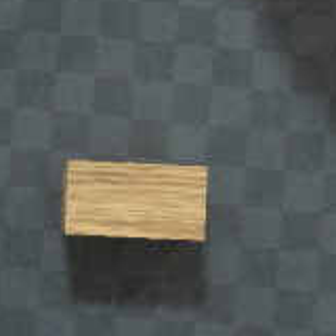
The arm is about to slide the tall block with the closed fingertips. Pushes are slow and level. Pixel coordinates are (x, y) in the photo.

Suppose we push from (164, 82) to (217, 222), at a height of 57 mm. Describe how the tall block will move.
It slides, and turns clockwise by about 35° (seen from above).
